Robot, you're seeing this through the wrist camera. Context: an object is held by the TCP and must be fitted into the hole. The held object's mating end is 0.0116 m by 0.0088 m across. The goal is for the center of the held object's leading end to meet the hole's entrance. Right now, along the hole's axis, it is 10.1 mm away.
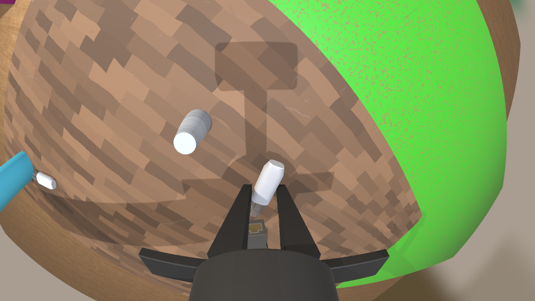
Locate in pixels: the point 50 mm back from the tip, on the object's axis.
[276, 164]
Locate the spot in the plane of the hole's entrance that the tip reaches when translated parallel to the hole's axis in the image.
[253, 220]
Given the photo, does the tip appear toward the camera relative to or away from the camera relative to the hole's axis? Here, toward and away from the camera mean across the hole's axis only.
Away
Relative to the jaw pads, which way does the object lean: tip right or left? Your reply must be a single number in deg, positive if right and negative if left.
-22
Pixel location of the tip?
[253, 212]
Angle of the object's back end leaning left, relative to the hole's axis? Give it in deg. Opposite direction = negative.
-22
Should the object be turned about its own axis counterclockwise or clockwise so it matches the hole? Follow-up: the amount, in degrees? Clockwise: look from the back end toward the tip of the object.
Counterclockwise, 8°
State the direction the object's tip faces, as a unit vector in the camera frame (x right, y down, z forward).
[-0.38, 0.85, 0.36]
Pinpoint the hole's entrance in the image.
[253, 227]
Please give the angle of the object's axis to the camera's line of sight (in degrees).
50°
